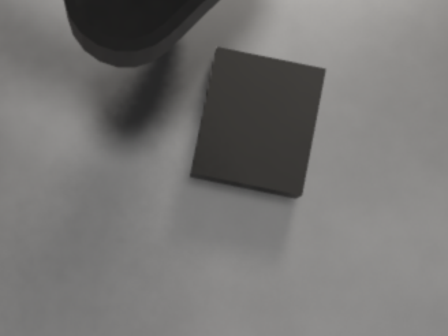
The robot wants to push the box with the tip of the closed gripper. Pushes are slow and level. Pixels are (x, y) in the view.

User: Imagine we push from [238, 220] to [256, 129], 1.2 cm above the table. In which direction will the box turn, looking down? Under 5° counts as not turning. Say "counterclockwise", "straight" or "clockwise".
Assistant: straight
